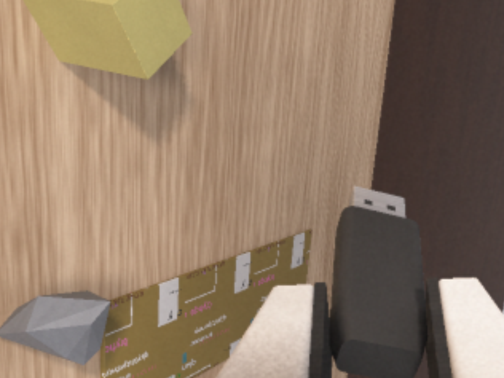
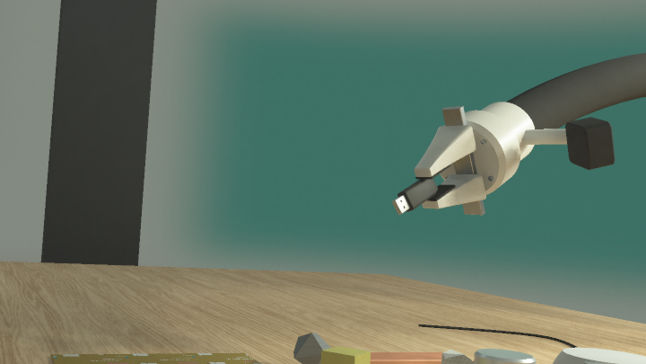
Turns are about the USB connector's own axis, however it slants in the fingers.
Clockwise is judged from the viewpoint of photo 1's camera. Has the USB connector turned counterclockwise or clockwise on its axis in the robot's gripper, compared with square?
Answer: clockwise
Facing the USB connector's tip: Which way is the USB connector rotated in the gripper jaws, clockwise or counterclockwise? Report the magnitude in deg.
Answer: counterclockwise, 17.5 degrees
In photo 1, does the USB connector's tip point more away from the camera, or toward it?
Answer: away
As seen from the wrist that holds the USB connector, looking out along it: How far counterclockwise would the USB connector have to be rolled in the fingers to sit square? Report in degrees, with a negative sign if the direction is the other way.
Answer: 17.5
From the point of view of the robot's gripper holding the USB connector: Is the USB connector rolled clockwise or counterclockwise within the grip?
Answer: clockwise
